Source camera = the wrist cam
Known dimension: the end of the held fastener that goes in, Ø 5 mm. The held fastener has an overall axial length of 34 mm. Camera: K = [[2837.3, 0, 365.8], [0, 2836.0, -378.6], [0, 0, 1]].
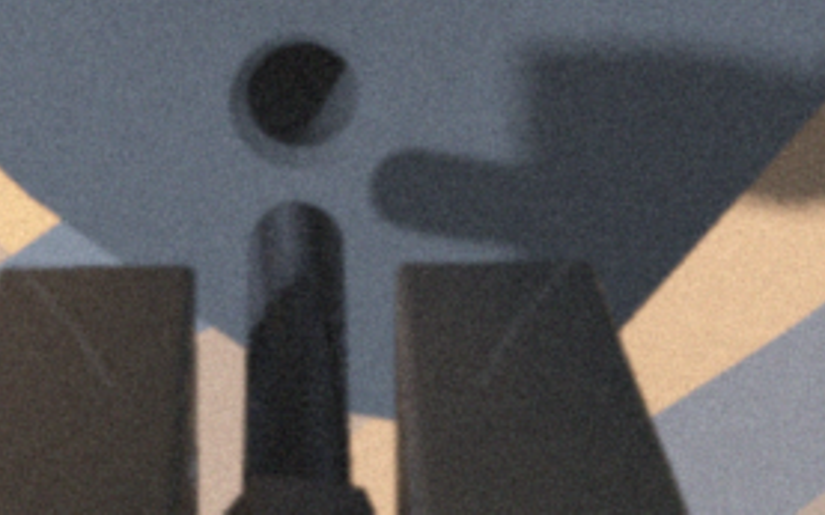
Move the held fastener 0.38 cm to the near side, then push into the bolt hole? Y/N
Yes. It's already straight, so go ahead.
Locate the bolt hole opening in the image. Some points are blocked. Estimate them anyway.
(303, 101)
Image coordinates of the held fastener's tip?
(295, 243)
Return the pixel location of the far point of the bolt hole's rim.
(303, 154)
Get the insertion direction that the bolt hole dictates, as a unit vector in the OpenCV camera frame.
[-0.03, -0.24, 0.97]
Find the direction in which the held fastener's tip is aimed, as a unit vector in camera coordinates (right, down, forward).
[-0.03, -0.24, 0.97]
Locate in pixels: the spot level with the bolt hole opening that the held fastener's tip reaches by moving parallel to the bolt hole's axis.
(295, 166)
